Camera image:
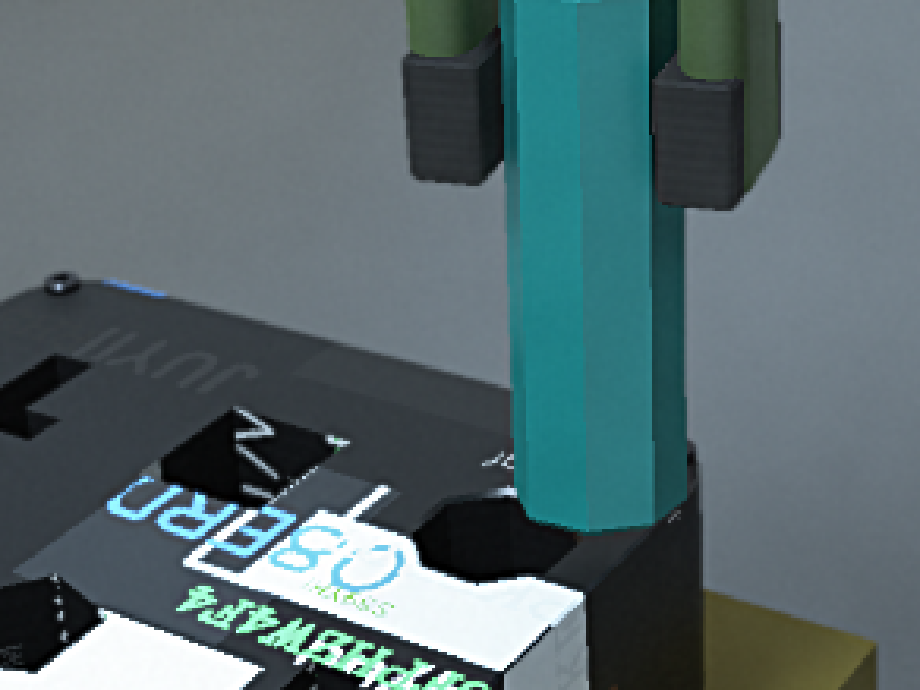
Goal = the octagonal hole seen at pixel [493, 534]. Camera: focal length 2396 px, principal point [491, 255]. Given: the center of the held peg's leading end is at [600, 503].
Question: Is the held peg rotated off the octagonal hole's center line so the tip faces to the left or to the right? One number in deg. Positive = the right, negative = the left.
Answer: -1

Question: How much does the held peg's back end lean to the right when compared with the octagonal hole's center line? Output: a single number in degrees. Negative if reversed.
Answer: 1

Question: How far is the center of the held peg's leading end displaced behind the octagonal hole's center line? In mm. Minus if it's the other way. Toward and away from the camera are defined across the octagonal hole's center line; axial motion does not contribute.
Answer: -7

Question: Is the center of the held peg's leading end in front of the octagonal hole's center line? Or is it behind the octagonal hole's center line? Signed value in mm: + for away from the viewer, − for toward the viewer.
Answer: -7

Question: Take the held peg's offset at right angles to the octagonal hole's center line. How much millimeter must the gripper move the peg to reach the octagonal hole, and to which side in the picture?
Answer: 13 mm to the left

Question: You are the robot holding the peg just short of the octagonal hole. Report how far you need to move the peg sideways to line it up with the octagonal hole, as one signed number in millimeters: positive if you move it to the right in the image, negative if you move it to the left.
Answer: -13 mm

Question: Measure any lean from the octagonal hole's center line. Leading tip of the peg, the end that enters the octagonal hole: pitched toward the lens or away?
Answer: Toward the lens

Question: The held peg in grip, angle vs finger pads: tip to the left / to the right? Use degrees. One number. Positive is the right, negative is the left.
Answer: 1

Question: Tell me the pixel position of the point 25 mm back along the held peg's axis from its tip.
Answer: [596, 298]

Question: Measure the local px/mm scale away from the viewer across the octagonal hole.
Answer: 4.6

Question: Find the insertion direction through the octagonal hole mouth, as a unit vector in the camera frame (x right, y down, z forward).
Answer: [0.06, 0.90, 0.44]

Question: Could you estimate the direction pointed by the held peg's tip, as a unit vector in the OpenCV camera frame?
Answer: [0.03, 0.95, 0.32]

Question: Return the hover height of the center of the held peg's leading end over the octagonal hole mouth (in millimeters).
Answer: 8

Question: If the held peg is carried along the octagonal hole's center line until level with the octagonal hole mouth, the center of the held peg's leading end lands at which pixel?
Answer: [602, 562]

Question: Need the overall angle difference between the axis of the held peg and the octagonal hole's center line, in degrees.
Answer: 7
